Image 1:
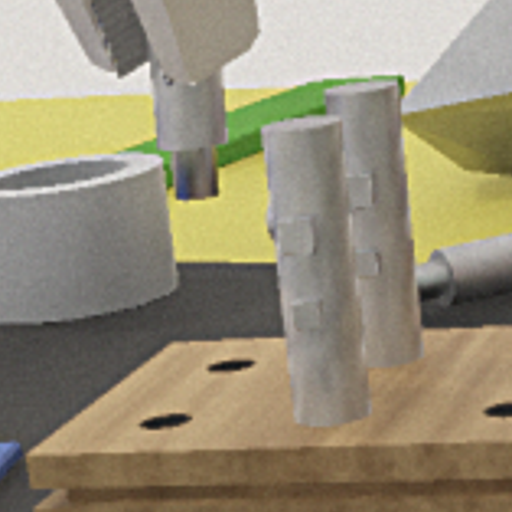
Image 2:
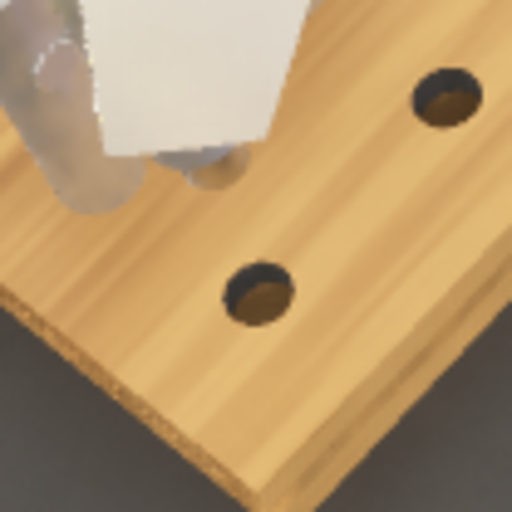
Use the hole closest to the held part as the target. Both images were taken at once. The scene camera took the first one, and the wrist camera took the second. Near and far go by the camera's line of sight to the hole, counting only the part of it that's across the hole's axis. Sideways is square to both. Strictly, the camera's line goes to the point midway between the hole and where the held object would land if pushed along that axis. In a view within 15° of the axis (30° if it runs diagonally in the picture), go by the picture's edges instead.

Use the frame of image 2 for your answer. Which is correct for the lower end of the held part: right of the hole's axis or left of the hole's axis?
right

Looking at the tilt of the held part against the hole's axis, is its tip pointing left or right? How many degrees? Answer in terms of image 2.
right, 2 deg

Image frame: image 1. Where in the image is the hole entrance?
(231, 365)

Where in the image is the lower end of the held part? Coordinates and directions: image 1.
(197, 197)

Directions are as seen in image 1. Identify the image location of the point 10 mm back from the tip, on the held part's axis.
(190, 114)

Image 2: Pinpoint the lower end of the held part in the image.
(217, 162)

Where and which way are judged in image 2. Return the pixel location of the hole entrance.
(258, 293)

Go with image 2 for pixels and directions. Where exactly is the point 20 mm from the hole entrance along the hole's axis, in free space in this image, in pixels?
(199, 180)

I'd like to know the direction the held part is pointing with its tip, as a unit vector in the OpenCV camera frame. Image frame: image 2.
[0.34, 0.49, 0.80]

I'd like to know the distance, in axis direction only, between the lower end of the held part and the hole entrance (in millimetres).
22 mm

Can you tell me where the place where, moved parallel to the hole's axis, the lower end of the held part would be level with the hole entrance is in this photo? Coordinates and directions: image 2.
(279, 287)

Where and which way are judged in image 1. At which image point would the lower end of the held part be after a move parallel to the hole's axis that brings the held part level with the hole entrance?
(218, 369)
